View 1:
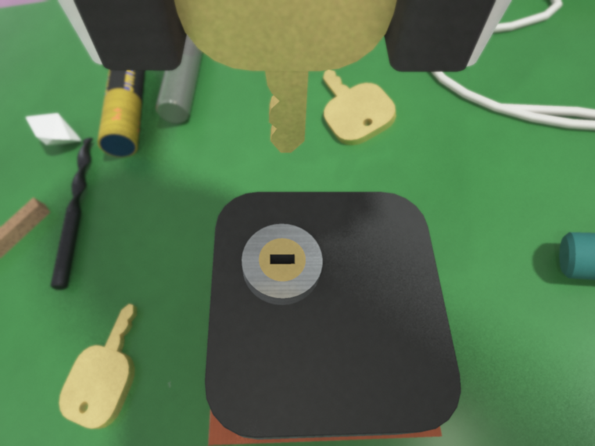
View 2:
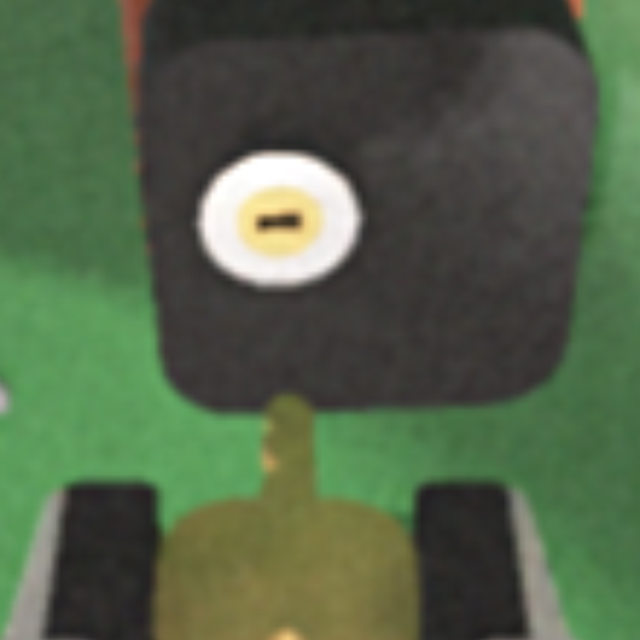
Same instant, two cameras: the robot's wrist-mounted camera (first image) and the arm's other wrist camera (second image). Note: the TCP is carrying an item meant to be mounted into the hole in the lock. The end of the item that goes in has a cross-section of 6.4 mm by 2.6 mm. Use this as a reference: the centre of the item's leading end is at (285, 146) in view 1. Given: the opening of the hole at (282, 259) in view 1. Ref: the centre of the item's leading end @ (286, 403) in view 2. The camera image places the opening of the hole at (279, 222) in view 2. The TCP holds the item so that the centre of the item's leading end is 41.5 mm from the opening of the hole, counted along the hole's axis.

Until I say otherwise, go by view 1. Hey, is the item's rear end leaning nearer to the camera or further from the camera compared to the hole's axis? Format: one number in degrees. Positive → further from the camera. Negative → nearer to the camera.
2

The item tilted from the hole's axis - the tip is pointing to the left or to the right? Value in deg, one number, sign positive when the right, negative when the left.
2

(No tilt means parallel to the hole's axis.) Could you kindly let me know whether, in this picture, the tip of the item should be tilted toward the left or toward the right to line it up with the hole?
The tip should be tilted toward the left.

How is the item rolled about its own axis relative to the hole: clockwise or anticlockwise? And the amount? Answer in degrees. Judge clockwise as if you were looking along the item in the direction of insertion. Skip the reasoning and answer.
1 deg clockwise

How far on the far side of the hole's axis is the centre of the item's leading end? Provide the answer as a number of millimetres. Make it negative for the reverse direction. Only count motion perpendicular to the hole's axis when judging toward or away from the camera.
3.9

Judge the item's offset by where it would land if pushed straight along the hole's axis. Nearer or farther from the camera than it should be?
farther

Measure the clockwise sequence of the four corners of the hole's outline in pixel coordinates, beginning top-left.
(269, 254), (294, 254), (295, 264), (269, 264)

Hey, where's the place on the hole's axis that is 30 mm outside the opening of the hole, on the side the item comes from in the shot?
(286, 199)

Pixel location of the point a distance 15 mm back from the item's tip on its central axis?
(285, 79)

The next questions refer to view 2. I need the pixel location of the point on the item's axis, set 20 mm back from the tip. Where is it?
(286, 522)

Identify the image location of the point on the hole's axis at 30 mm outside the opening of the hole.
(287, 364)

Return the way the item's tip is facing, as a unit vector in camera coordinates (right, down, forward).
[0.00, -0.67, 0.74]

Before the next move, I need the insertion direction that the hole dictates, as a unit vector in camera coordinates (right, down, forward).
[-0.04, -0.70, 0.72]

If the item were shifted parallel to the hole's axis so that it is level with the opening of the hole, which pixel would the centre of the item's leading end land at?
(275, 198)

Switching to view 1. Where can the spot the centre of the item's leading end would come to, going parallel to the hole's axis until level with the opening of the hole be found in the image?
(280, 245)

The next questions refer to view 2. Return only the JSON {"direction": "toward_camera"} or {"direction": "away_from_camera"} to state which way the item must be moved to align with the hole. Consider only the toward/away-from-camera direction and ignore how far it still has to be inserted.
{"direction": "away_from_camera"}

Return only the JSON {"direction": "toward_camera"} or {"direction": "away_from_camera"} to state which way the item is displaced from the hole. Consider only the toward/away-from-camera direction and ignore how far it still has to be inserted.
{"direction": "toward_camera"}
